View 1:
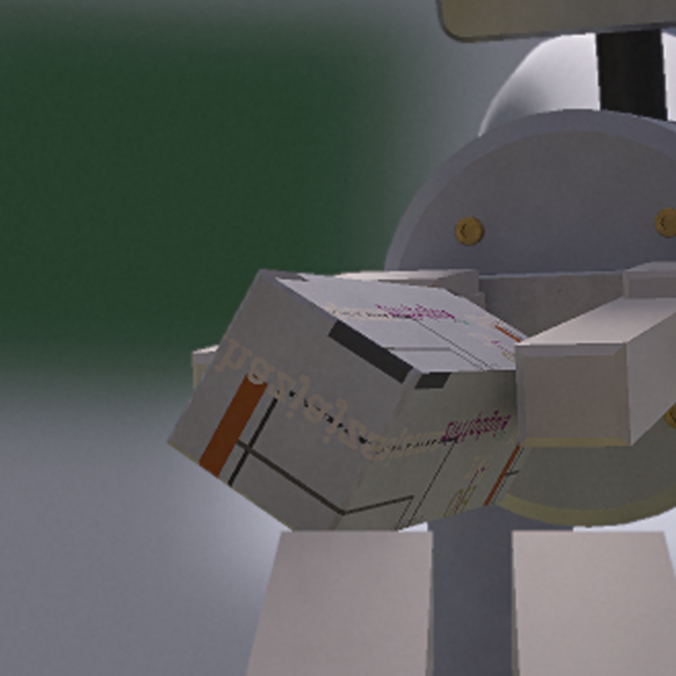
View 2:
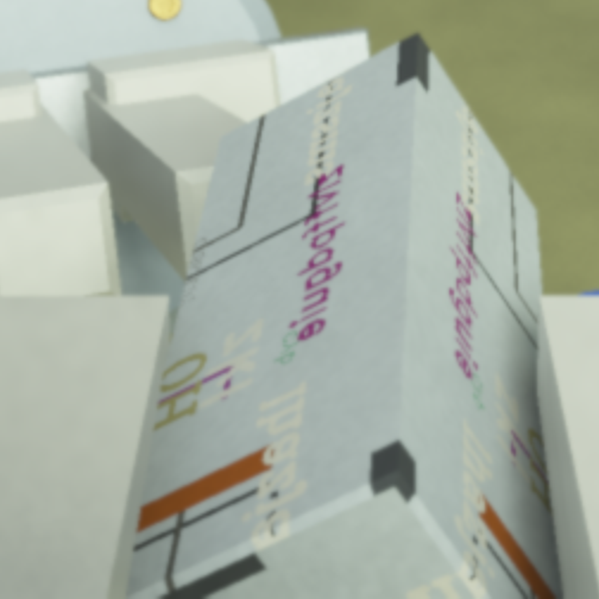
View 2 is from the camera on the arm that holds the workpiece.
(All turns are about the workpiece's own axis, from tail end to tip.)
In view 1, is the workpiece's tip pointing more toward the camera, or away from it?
Toward
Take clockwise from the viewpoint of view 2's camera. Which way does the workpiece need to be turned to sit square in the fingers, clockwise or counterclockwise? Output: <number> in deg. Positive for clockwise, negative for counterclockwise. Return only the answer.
32
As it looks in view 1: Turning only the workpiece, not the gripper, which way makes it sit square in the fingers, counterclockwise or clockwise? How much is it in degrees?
Counterclockwise, 32°
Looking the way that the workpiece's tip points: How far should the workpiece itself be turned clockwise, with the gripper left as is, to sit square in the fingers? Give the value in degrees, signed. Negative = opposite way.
32
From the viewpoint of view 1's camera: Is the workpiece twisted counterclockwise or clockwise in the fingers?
Clockwise
